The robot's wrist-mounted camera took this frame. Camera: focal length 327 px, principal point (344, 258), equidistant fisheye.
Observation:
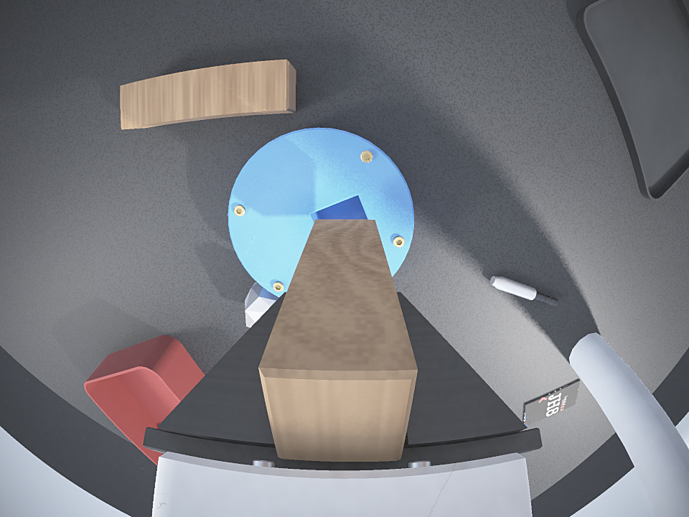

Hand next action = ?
Turn the held peg 22° counterclockwise, as seen from its rear end. Move the held peg 0.8 mm left and 2.4 mm closer to the camera. Then guide it straight in.
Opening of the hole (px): (343, 228)
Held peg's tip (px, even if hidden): (345, 246)
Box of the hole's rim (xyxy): [309, 195, 376, 259]
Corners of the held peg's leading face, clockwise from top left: (318, 221), (372, 221), (370, 271), (319, 270)
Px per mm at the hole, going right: 1.8
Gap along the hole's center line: 23.8 mm
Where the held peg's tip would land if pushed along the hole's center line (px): (345, 232)
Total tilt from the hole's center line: 1°
